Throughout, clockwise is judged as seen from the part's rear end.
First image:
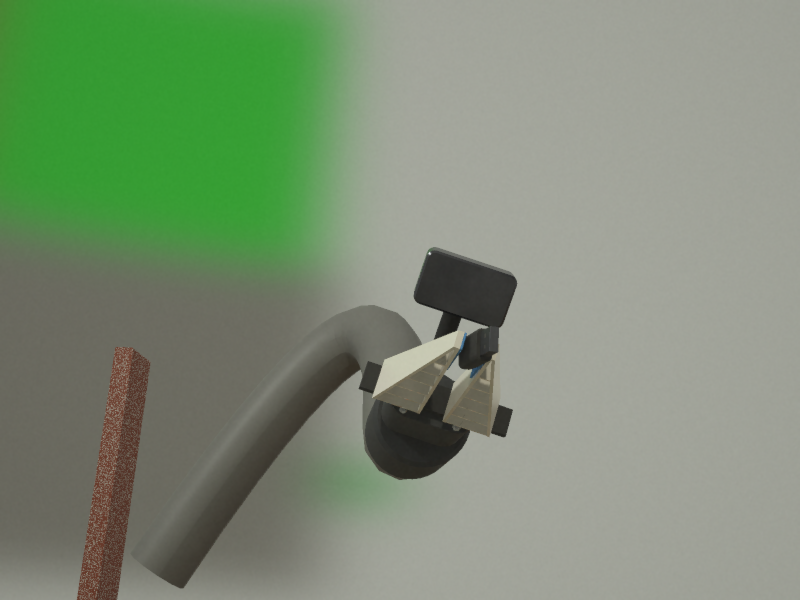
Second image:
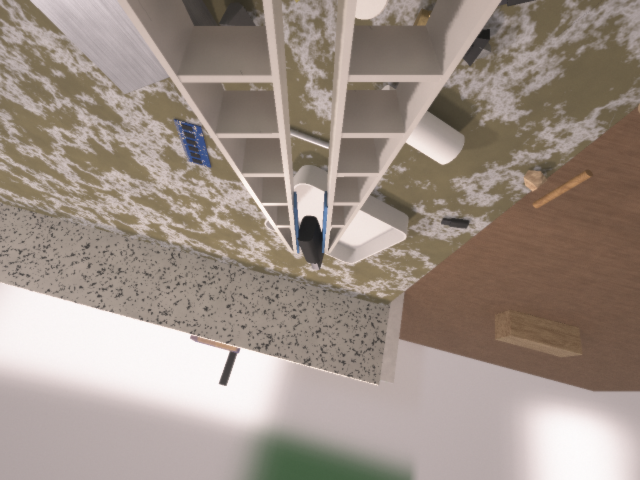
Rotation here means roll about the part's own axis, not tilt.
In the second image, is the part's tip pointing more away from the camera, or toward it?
Away

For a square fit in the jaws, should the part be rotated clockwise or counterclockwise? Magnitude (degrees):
Counterclockwise, 14 degrees
